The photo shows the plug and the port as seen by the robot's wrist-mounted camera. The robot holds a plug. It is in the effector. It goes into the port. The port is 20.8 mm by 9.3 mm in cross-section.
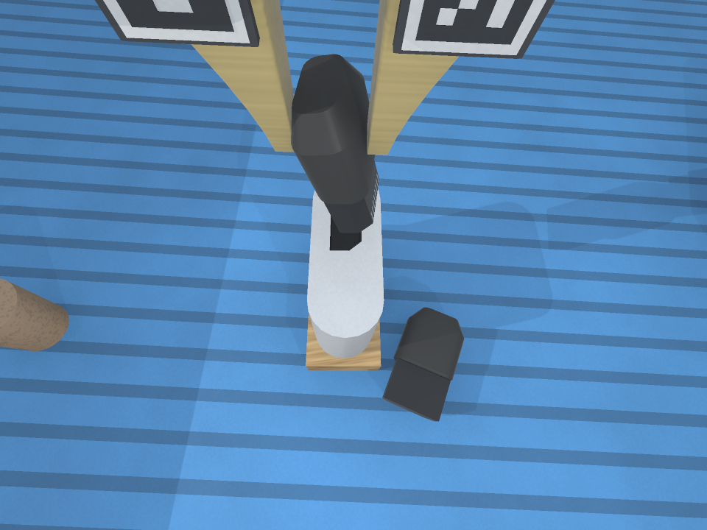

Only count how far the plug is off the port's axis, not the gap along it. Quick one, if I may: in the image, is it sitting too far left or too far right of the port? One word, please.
right
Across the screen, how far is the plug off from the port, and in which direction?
3.9 mm to the right
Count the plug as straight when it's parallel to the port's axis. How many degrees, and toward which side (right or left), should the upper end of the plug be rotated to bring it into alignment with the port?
15° to the right
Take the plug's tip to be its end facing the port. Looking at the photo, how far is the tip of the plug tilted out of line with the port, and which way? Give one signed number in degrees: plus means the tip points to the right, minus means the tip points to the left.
15°
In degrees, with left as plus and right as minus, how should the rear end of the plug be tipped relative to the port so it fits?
-15°
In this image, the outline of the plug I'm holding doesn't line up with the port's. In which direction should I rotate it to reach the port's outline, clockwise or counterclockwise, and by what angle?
Counterclockwise, 8°.
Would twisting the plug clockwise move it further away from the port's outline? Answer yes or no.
Yes
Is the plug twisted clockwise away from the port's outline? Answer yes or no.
Yes
